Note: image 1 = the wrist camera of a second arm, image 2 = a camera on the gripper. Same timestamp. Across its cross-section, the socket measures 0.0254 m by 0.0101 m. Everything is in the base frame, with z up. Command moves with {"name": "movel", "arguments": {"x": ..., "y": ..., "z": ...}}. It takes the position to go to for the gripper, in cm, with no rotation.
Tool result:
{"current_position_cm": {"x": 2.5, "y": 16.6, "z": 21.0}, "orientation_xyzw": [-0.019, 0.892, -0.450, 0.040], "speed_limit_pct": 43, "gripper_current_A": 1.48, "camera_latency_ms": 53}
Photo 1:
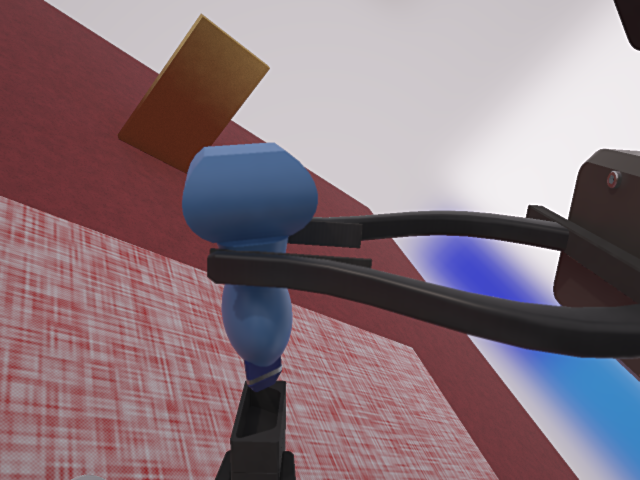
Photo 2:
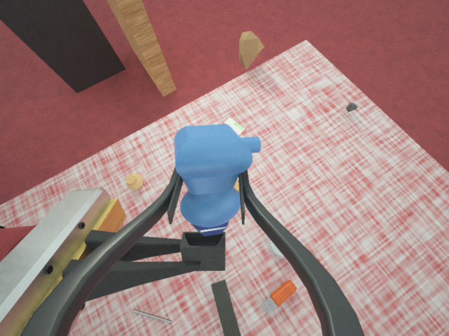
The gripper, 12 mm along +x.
{"name": "movel", "arguments": {"x": 3.7, "y": 16.6, "z": 21.0}}
